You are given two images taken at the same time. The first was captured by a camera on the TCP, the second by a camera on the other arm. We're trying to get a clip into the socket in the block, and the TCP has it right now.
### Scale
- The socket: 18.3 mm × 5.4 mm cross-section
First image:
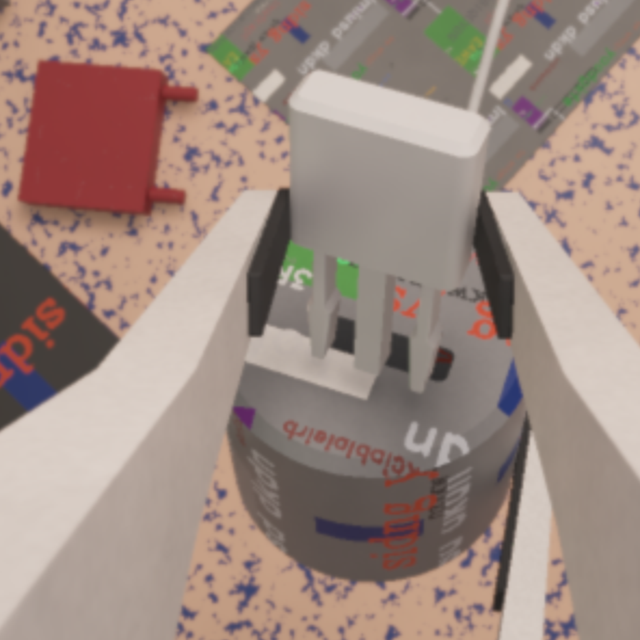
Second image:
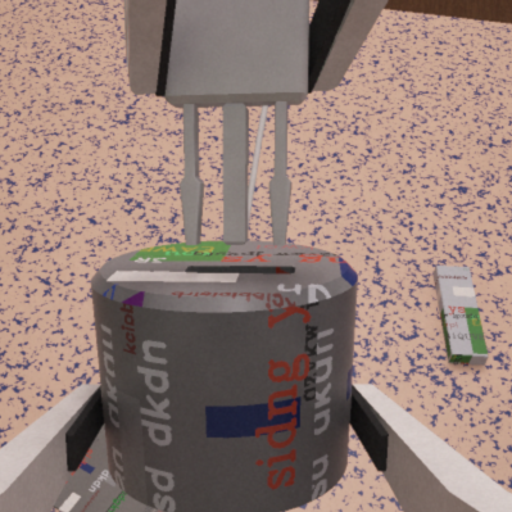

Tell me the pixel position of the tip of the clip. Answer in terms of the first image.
(371, 363)
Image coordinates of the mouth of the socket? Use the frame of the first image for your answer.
(386, 347)
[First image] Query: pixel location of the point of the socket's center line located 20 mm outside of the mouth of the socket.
(388, 260)
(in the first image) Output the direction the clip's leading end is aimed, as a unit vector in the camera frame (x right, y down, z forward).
[-0.05, 0.74, 0.68]
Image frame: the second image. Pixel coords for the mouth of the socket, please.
(240, 269)
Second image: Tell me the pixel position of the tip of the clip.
(236, 244)
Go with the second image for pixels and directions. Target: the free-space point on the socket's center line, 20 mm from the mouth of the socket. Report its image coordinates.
(238, 142)
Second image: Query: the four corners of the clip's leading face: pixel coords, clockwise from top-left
(185, 245), (190, 243), (286, 243), (284, 245)
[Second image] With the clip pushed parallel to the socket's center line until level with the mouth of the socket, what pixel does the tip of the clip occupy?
(236, 278)
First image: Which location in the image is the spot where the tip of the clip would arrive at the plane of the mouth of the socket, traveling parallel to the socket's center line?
(371, 384)
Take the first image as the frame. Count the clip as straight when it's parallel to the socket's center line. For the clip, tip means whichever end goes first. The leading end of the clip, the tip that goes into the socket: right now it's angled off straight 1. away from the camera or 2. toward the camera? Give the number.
2
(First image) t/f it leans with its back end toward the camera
false
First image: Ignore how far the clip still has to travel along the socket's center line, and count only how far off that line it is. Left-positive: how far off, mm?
2 mm
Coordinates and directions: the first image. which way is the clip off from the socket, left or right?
left
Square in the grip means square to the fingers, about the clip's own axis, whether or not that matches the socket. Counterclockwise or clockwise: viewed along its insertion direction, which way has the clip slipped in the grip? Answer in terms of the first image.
It has slipped clockwise in the grip.
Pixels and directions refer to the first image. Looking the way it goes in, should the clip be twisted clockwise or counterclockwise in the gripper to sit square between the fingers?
It should be twisted counterclockwise in the gripper.
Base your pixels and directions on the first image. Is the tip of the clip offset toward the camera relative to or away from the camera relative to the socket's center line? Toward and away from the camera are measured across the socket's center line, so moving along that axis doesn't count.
Toward
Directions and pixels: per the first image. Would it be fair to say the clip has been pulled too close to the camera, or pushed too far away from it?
pulled
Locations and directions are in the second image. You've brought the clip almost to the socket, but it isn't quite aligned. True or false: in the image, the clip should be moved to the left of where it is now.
False
